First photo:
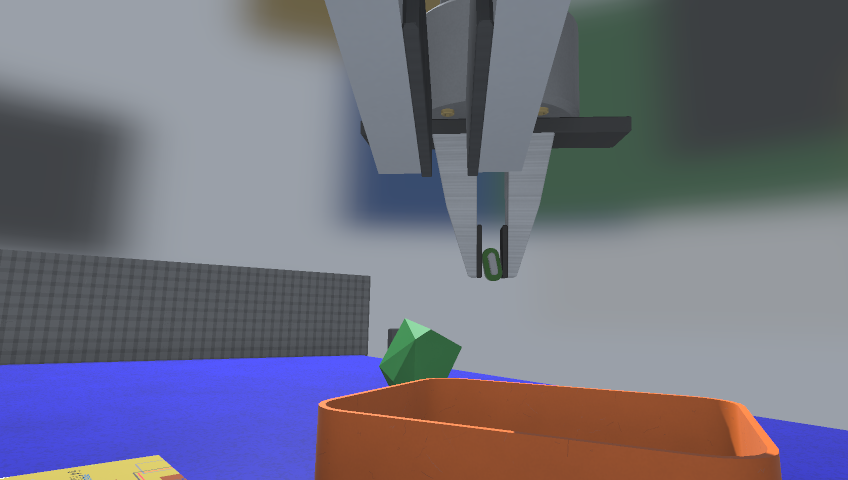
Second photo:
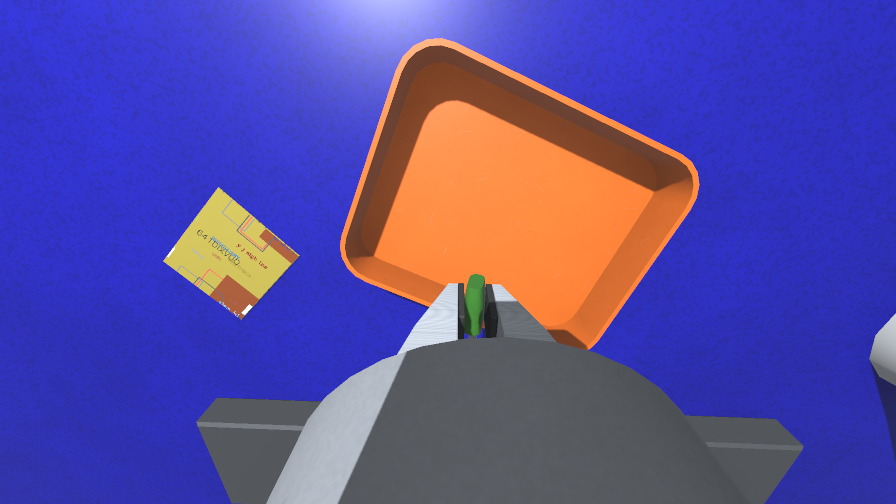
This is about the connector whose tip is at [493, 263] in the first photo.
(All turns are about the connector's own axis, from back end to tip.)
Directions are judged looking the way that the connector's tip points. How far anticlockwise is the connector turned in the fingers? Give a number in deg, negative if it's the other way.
-11
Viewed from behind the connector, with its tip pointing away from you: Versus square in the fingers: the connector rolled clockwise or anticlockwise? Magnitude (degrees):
Clockwise, 11°
